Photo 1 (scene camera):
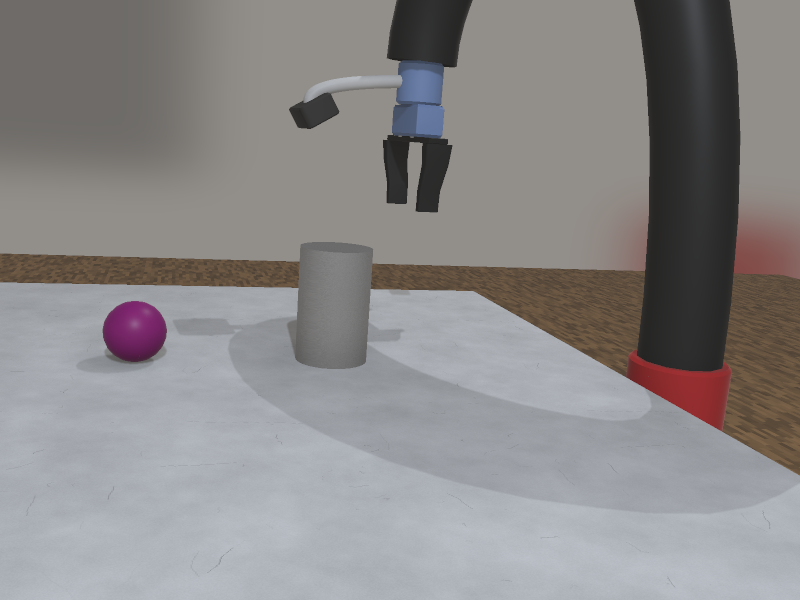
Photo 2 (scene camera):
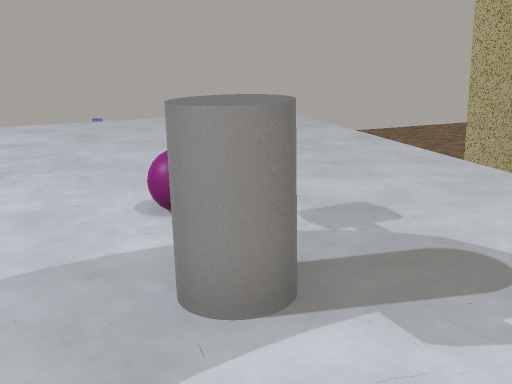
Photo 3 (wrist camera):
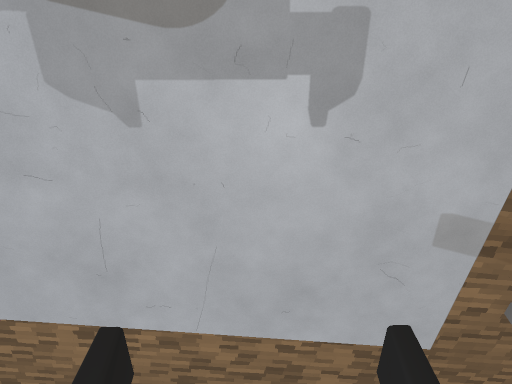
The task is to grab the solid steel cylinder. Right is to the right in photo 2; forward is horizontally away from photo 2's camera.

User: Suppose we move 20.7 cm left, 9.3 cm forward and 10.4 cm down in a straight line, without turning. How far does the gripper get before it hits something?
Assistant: About 14.5 cm
